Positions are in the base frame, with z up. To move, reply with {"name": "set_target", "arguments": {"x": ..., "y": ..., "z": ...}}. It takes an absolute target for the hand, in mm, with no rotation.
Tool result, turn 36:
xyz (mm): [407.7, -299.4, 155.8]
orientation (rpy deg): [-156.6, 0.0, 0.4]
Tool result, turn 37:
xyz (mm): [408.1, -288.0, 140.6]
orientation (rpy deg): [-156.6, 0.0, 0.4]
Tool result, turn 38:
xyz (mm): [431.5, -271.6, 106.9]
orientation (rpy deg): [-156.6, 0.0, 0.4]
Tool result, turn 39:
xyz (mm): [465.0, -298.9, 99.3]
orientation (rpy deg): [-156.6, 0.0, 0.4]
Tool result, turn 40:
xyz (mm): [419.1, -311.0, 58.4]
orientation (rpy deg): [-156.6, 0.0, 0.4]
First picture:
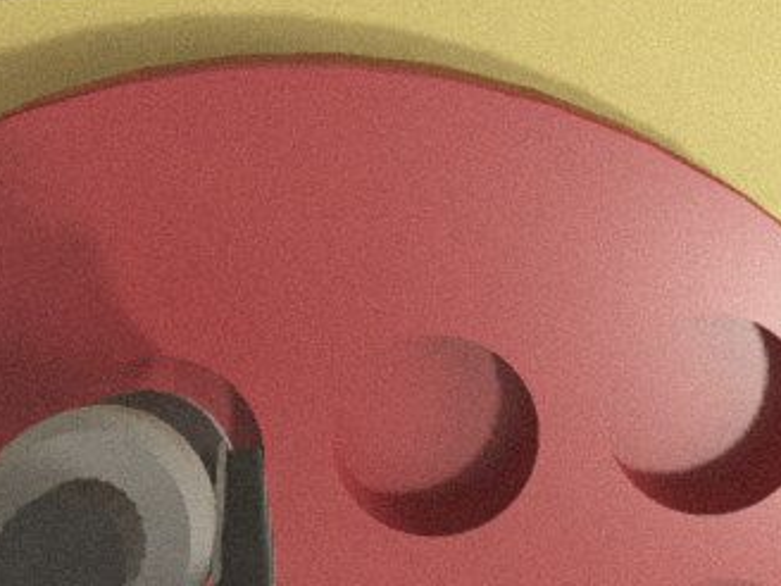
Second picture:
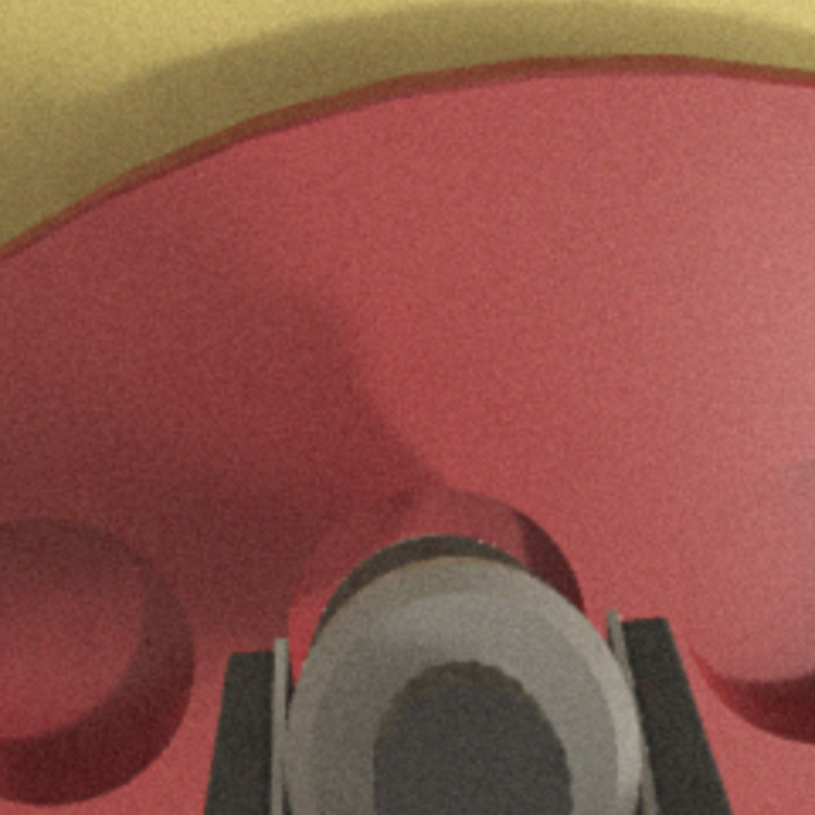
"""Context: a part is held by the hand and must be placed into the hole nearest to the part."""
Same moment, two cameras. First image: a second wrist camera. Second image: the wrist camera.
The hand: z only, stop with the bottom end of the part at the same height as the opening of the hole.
{"name": "set_target", "arguments": {"x": 419.1, "y": -311.0, "z": 46.5}}
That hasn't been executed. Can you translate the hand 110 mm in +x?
{"name": "set_target", "arguments": {"x": 529.1, "y": -311.0, "z": 58.4}}
